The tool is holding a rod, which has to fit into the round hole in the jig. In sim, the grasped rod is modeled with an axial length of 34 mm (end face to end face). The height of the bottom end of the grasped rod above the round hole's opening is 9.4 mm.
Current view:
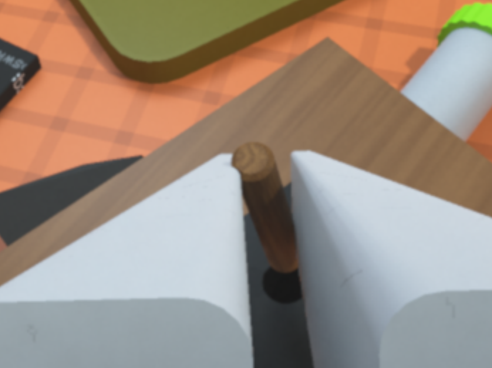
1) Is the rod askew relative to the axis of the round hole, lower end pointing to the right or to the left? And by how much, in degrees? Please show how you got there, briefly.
Lower end at (285, 256)
30 mm back along its center line: (256, 172)
If it were straight, that would be at (287, 145)
The difference has a component of 30.3 px to the left
At about 7.47 px/mm, that's 30.3 / 7.47 = 4.1 mm
Its rear end leans asin(4.1 / 30) = 8° that way, so its lower end points to the right
Answer: 8 deg right

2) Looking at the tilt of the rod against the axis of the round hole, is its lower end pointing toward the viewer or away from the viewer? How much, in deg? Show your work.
Lower end at (285, 256)
30 mm back along its center line: (256, 172)
If it were straight, that would be at (287, 145)
The difference has a component of 26.2 px toward the viewer
At about 6.08 px/mm, that's 26.2 / 6.08 = 4.3 mm
Its rear end leans asin(4.3 / 30) = 8° that way, so its lower end points away from the viewer
Answer: 8 deg away

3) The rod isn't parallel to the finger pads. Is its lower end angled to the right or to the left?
right

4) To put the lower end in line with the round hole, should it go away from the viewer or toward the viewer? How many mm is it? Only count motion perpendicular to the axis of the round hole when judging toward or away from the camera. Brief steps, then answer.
Lower end at (285, 256), round hole at (284, 282)
Gap along the axis ≈ 9.4 mm
Pushed straight in, it lands at (285, 285)
Its miss has a component of 2.5 px toward the viewer
Scale that way ≈ 5.45 px/mm
Offset = 2.5 / 5.45 = 0.5 mm
Answer: 0.5 mm away
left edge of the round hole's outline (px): (263, 281)
